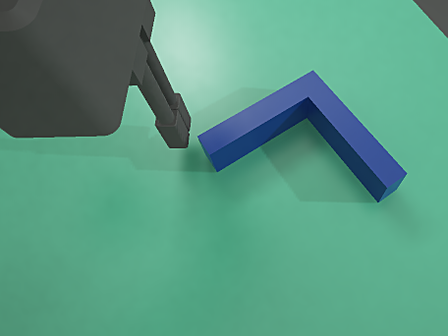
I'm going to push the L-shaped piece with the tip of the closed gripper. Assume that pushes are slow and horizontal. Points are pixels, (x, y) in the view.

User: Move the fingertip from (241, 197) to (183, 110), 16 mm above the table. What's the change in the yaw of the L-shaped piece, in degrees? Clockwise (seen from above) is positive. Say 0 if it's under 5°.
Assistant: 33
